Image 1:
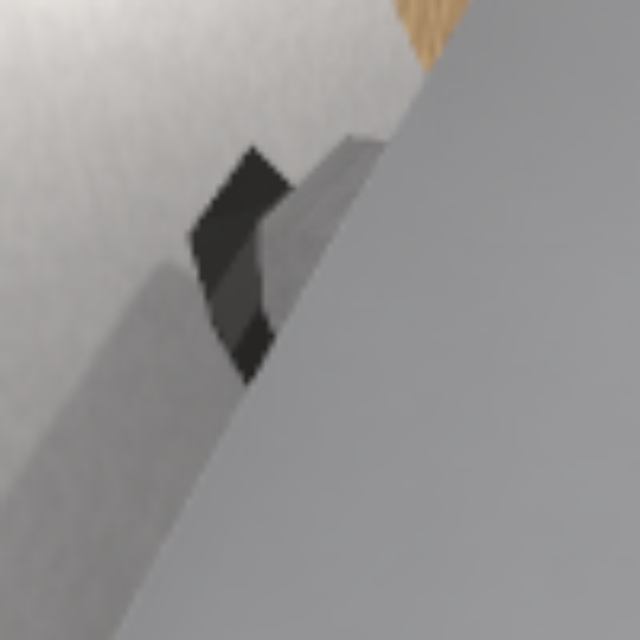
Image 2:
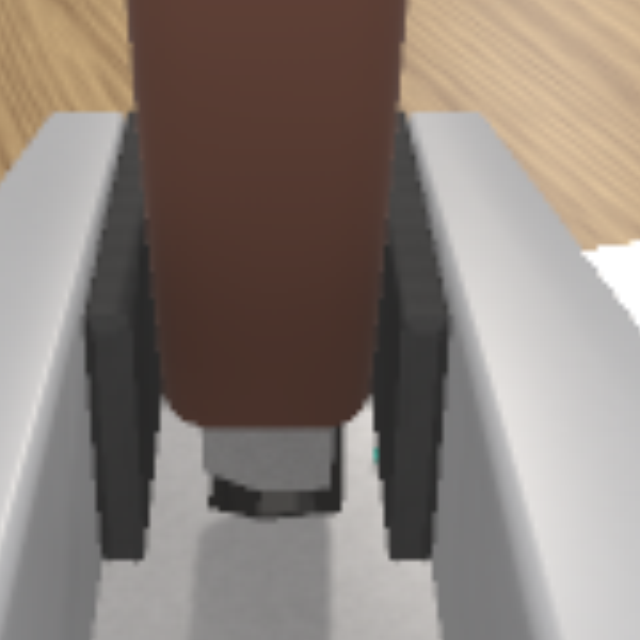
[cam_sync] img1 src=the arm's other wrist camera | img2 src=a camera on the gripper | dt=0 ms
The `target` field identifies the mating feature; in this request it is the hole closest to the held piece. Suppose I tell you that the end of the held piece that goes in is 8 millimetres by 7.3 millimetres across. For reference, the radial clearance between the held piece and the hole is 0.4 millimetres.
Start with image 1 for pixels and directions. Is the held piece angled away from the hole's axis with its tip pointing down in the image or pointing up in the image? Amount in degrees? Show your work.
Tip at x=325, y=256
10 mm back along its center line: x=555, y=301
If it were straight, that would be at x=567, y=212
The difference has a component of 84.6 px down in the image
At about 28.93 px/mm, that's 84.6 / 28.93 = 2.9 mm
Its tail end leans asin(2.9 / 10) = 17° that way, so its tip points up in the image
=> Up, 17°
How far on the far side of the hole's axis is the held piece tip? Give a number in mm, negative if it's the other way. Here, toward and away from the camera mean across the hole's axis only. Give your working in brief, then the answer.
Image 1: tip at x=325, y=256, hole at x=267, y=274
Image 2: tip at x=266, y=433, hole at x=277, y=467
Let g be the gap along the axis, d the offset away from image 1's camera, and s the offset downward in image 1
s ≈ -0.3 mm
In image 1 it looks 2.3 mm out along the axis: 0.83 g + 0.55 d = 2.3
In image 2 it looks -0.1 mm across the axis (right is positive): 0.69 d + 0.73 s = -0.1
Solving: g = 2.7 mm, d = 0.2 mm
=> 0.2
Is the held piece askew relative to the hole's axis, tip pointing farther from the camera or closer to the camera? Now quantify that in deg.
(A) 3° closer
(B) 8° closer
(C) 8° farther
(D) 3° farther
C
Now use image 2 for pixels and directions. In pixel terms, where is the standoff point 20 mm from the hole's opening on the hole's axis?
x=212, y=202
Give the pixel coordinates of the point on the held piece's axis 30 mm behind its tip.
x=266, y=81
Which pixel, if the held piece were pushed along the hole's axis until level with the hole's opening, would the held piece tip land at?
x=274, y=464
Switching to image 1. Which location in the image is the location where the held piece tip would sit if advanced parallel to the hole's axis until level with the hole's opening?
x=267, y=267
